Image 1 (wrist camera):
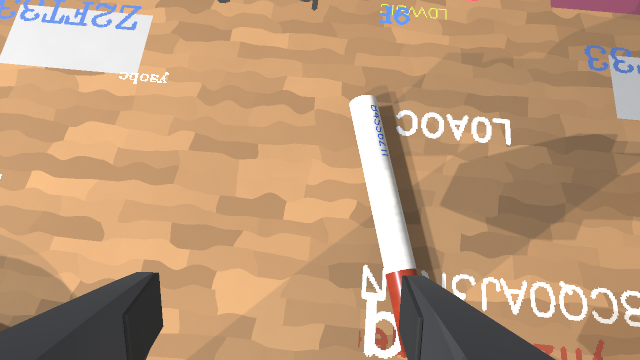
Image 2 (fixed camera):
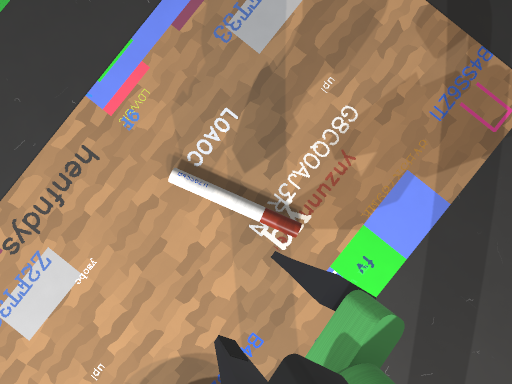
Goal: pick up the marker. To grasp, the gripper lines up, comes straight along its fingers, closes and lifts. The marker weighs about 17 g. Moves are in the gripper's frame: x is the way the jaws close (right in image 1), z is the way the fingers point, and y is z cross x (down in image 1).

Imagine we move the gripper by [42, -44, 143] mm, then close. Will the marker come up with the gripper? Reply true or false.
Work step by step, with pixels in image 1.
Open fingertips: [313, 103] and [434, 105]
Their height above the table: 15 mm
Way in: clear.
The fingers overlap it by 8 mm from their tips.
Width at the pads: 15 mm
Once gripped, the pads press on it about 15° from head-on.
Weight: about 17 g
Center of mass: [388, 216]
The pads can hold that.
Answer: true

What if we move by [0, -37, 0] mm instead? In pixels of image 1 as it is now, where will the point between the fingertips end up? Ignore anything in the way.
[280, 176]

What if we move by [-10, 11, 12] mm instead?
[252, 312]

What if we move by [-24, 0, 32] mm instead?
[220, 255]
